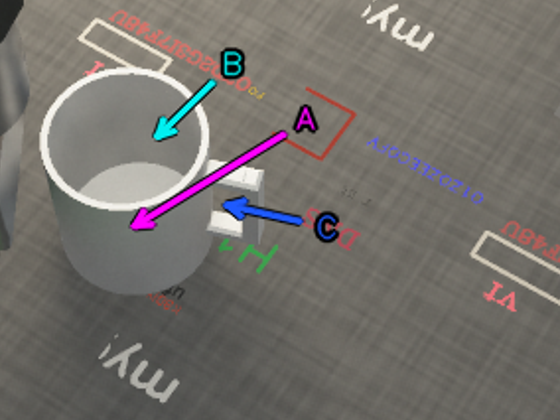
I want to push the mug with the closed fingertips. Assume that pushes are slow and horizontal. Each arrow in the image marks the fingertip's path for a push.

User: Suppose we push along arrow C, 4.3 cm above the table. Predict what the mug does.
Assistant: It slides along with almost no turn.

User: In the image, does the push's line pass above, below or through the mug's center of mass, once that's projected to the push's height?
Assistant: Through it

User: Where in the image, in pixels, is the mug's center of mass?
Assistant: [143, 193]

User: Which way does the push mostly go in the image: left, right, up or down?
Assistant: left

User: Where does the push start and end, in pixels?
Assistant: From [299, 221] to [227, 205]
